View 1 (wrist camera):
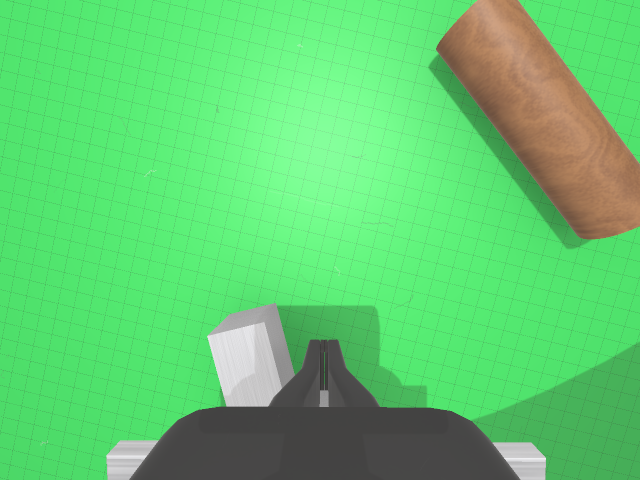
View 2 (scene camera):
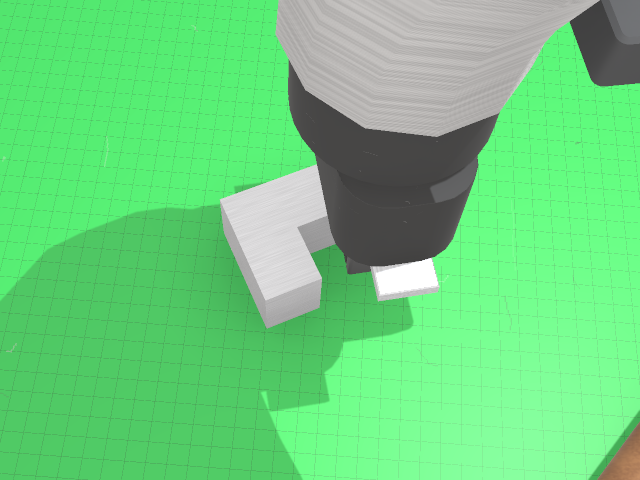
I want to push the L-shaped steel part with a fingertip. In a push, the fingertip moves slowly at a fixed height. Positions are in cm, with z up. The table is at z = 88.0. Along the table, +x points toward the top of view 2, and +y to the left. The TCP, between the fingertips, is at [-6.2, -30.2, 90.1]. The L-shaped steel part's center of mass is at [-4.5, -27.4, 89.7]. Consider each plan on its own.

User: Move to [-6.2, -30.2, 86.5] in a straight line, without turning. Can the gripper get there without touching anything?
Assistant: No.

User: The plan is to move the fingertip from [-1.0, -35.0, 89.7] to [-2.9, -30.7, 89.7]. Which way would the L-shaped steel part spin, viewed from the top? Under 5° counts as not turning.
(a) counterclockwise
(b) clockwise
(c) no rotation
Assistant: c

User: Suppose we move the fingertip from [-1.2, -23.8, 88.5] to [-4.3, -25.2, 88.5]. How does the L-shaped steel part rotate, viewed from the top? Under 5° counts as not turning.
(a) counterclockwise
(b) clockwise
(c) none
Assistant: a

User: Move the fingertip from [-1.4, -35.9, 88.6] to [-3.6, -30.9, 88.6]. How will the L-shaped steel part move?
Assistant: It slides along with almost no turn.

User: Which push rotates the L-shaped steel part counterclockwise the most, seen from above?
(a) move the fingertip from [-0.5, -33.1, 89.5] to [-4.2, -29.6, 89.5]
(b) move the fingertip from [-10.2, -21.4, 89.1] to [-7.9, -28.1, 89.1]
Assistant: (b)

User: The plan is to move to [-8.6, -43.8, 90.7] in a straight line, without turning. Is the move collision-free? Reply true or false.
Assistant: true

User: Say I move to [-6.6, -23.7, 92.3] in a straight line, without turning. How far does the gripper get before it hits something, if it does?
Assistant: About 1.6 cm

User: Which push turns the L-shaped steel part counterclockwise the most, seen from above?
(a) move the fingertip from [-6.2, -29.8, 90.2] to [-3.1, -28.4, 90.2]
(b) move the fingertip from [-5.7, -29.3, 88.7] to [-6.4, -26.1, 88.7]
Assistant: (a)
